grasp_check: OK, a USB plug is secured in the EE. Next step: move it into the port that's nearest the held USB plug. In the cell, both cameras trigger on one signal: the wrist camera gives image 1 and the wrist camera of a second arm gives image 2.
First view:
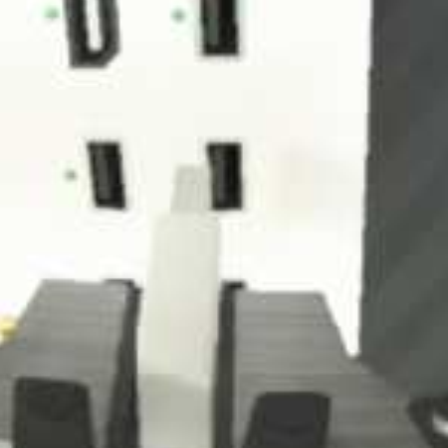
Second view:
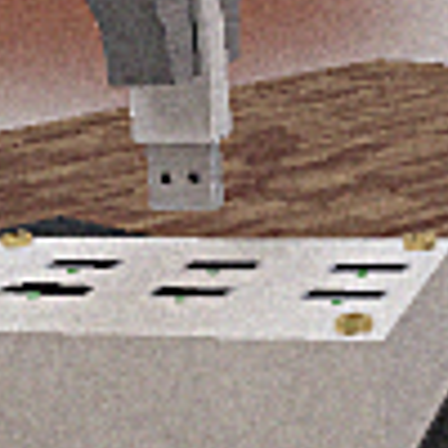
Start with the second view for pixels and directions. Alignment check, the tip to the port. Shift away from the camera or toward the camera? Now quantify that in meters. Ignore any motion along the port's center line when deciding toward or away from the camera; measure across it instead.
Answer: away, 0.002 m
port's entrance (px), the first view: [225, 177]
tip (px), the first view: [192, 201]
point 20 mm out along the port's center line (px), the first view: [221, 268]
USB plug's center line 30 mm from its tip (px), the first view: [179, 365]
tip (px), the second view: [187, 207]
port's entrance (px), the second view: [222, 266]
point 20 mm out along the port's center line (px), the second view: [214, 153]
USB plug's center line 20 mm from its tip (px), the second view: [178, 92]
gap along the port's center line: 0.011 m
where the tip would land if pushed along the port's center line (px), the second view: [192, 271]
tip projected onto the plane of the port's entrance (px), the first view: [196, 153]
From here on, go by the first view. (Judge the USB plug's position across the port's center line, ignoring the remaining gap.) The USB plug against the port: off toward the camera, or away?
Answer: toward the camera
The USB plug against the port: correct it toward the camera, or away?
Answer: away
